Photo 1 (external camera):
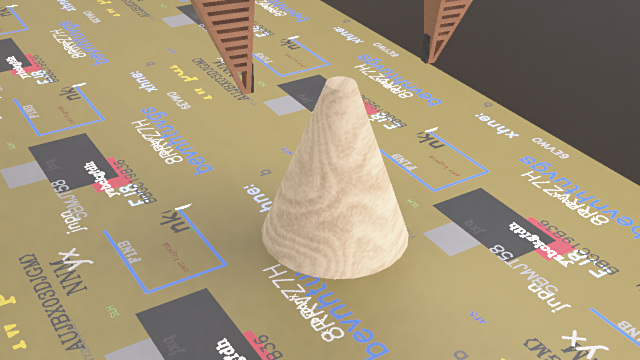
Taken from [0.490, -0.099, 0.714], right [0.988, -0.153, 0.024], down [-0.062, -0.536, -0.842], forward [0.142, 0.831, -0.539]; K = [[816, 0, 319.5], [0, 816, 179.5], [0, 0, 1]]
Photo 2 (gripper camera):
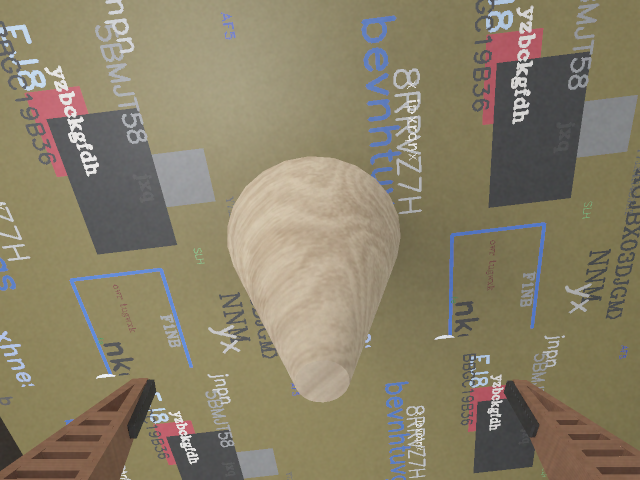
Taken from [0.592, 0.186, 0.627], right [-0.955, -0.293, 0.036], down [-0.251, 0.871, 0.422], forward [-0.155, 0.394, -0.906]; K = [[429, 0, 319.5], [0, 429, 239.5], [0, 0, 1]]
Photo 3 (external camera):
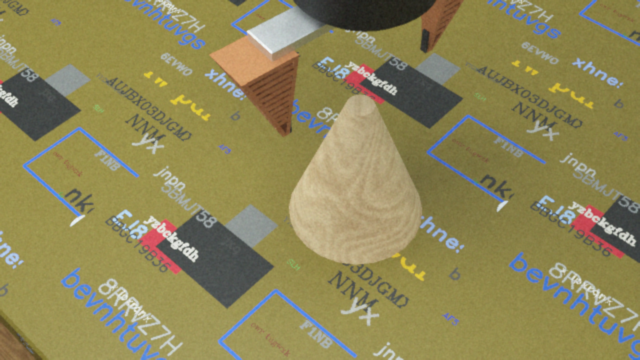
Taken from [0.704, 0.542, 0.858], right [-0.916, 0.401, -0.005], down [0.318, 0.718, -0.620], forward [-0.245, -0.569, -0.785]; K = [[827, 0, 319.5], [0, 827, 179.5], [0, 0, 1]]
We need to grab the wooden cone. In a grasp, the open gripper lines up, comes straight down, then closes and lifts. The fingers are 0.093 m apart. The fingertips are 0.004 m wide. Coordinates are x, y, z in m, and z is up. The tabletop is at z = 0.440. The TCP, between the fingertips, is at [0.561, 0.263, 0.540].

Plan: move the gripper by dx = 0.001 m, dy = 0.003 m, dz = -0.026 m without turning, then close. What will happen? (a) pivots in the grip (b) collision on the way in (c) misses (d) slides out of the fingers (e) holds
e

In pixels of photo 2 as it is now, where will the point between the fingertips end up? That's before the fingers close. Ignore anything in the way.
[321, 333]

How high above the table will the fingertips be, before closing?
0.074 m
